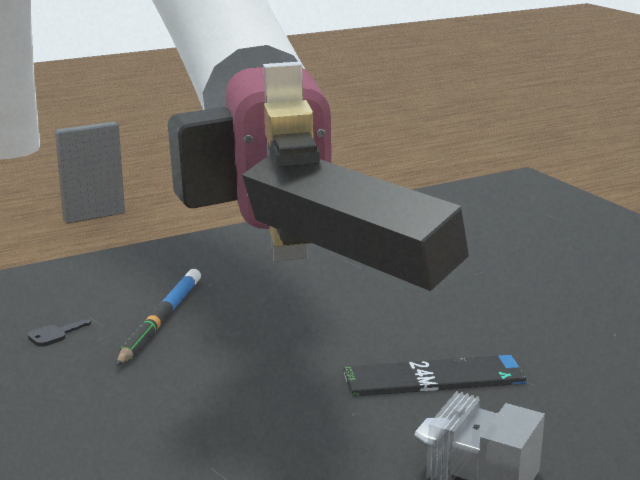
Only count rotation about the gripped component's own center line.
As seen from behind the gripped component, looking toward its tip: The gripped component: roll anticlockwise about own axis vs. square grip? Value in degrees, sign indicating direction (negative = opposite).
-15

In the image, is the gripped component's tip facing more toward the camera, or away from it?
Toward
